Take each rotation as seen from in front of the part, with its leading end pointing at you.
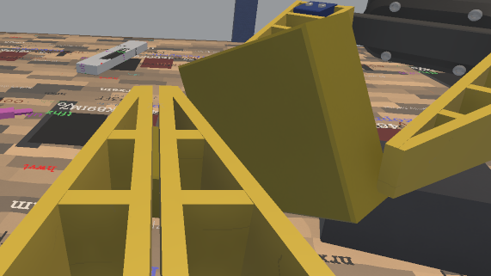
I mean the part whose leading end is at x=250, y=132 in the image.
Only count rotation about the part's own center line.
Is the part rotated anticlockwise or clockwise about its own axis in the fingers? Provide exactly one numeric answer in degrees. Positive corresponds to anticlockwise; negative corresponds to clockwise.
24.4
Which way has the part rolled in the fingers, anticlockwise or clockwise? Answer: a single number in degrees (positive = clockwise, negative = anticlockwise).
-24.4
